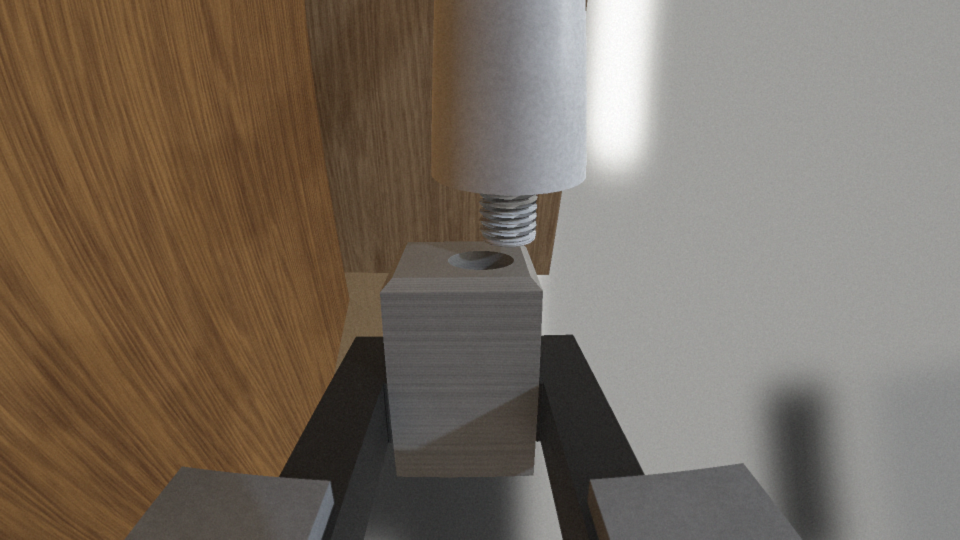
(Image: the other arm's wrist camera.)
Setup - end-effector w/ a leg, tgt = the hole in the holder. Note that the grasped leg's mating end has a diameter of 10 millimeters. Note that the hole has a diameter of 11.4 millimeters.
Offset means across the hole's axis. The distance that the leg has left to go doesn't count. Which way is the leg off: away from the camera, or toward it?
away
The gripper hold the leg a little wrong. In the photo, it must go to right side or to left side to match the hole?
Left side
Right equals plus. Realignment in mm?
-4.6 mm
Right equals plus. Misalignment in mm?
4.6 mm
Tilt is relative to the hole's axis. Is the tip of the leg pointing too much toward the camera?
No
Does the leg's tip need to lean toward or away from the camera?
It needs to lean toward the camera.
